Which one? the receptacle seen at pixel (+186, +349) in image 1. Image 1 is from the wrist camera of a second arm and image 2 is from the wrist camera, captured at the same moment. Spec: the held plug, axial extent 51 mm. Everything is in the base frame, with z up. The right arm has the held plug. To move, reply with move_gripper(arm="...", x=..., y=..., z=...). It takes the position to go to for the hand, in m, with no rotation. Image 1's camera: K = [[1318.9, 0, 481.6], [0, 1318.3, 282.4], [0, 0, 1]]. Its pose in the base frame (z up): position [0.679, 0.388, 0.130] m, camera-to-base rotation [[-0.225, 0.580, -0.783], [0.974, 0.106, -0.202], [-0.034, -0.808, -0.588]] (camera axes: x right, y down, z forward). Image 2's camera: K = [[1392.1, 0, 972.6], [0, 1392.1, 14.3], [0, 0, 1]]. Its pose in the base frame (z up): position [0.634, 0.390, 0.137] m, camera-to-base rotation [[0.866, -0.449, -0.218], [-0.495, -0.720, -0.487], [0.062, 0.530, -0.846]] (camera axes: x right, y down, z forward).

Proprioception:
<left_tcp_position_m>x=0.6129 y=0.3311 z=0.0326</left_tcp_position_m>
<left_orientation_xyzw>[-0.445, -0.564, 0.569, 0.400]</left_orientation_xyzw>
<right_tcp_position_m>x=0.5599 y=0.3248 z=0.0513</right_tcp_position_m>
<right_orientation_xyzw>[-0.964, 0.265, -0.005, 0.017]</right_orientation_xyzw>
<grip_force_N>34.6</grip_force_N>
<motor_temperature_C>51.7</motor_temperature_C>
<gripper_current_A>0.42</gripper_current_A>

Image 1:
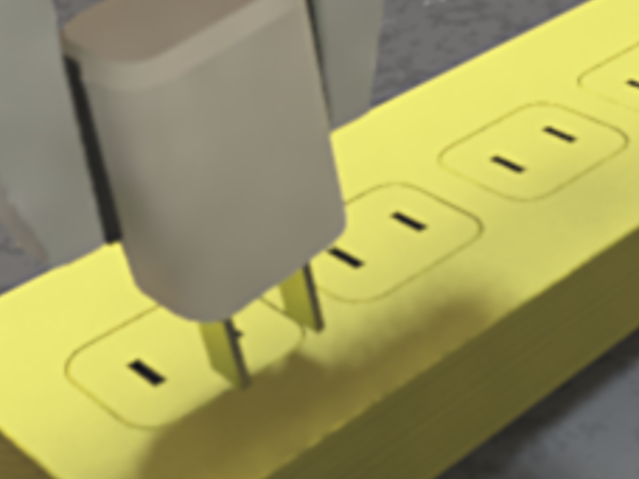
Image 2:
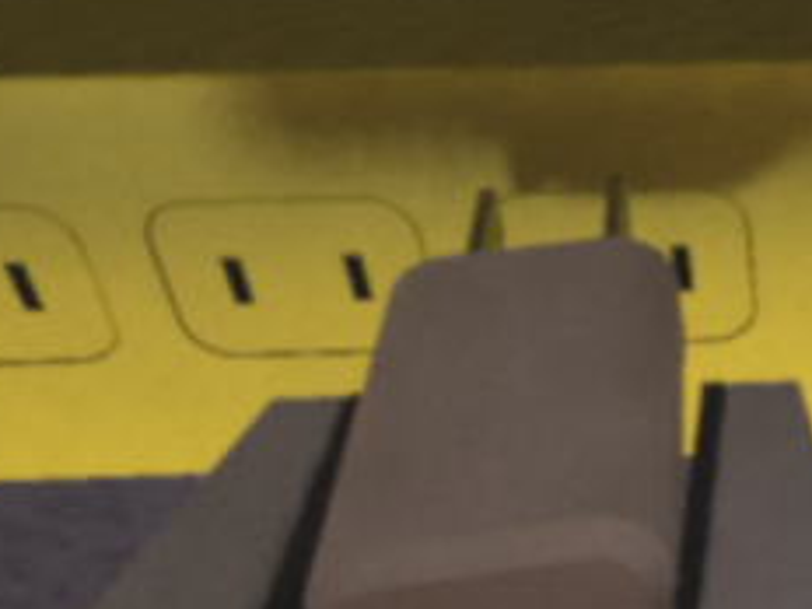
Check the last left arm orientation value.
[-0.445, -0.564, 0.569, 0.400]
